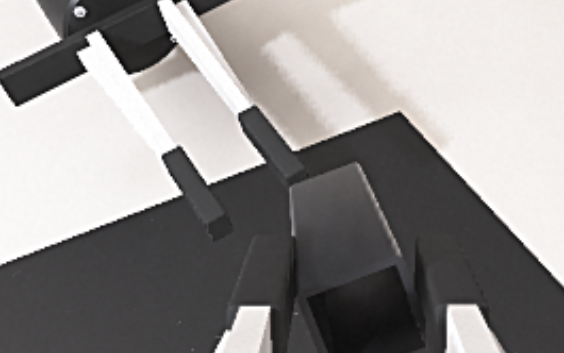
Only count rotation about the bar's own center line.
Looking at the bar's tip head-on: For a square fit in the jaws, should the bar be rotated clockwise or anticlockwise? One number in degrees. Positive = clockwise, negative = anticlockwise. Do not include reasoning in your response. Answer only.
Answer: -20

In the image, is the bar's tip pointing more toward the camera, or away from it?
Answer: Away

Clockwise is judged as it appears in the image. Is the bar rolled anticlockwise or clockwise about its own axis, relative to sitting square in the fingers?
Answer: Anticlockwise

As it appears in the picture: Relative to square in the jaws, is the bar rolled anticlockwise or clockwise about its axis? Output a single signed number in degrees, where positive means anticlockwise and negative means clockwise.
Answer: +20
